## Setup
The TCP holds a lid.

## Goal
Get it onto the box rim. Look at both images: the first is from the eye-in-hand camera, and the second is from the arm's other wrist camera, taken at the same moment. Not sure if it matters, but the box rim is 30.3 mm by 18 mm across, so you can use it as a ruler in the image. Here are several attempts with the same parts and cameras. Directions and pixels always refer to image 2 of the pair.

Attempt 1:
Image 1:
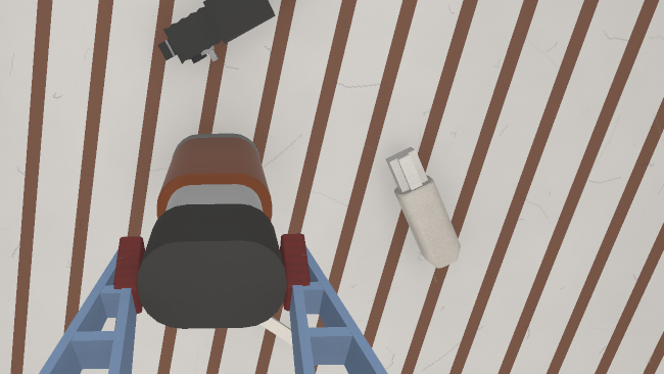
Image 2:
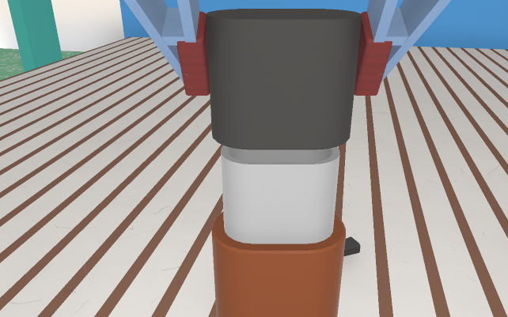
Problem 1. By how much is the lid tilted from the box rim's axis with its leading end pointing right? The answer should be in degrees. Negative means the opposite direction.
0.0
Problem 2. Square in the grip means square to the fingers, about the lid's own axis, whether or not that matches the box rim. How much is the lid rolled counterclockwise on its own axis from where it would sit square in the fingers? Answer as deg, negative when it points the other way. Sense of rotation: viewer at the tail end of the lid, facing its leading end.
0.0
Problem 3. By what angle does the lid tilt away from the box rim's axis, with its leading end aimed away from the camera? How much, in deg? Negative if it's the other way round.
0.0
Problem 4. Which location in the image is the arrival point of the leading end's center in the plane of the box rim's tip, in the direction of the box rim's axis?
(280, 149)

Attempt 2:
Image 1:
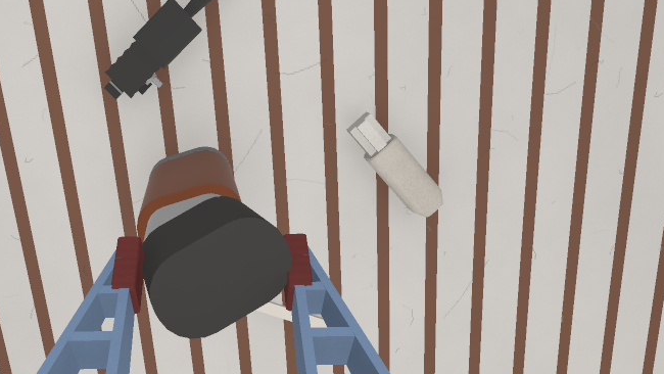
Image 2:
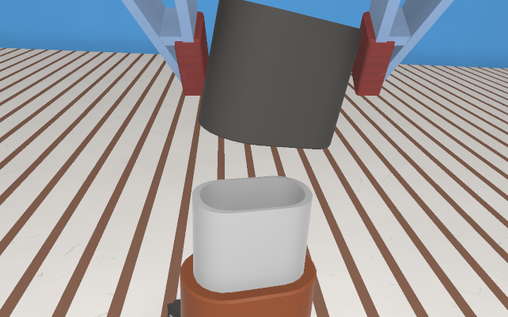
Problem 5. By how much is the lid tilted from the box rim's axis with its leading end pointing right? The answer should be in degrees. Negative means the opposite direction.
-9.3
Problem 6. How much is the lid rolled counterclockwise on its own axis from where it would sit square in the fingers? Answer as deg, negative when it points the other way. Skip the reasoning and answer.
26.6
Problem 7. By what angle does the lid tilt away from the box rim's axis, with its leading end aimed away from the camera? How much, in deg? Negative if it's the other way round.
-4.7
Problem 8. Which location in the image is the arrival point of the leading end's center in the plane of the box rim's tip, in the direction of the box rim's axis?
(262, 184)
